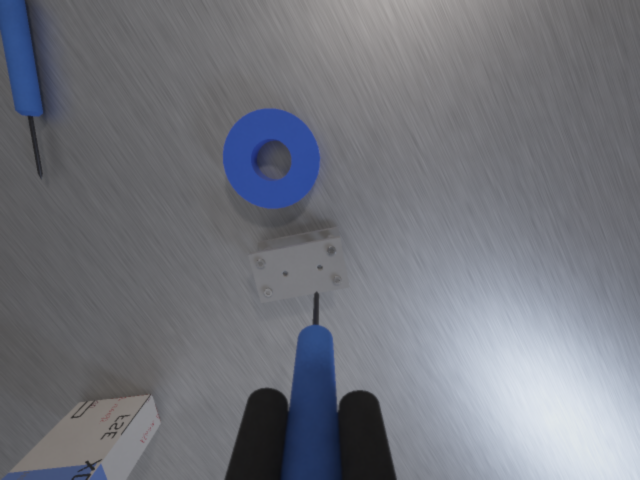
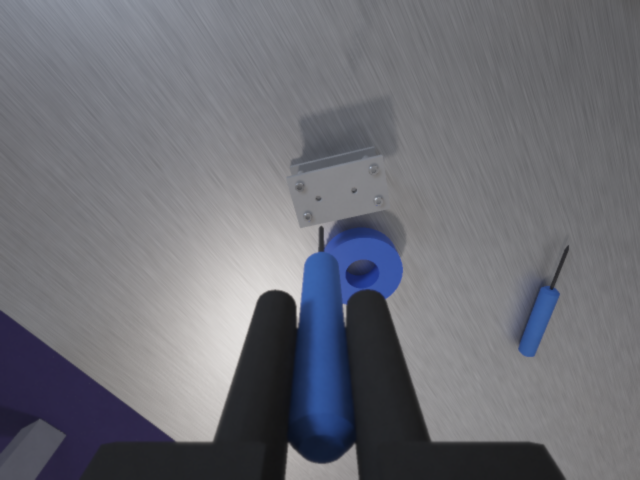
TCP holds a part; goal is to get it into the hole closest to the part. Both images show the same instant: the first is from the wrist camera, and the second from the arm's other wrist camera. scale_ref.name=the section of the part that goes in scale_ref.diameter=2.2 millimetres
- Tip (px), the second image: [321, 225]
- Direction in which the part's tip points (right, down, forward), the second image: [0.00, -0.41, 0.91]
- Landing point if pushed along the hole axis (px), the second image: [320, 200]
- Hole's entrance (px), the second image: [318, 198]
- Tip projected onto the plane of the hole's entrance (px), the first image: [318, 265]
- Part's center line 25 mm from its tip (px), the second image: [321, 253]
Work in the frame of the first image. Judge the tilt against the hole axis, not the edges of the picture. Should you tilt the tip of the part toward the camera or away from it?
away
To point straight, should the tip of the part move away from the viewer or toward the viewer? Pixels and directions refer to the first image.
away
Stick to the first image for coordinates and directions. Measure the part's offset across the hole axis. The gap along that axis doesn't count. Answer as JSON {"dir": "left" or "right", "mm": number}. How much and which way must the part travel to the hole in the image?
{"dir": "right", "mm": 1}
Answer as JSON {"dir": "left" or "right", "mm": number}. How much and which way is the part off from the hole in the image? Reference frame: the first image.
{"dir": "left", "mm": 1}
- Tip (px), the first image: [316, 291]
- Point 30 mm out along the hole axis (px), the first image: [318, 291]
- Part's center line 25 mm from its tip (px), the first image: [315, 323]
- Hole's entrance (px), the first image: [319, 267]
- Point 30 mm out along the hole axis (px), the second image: [319, 222]
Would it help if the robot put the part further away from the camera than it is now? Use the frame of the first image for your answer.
Yes
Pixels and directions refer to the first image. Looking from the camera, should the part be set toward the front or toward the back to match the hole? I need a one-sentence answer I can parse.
It should be set toward the back.
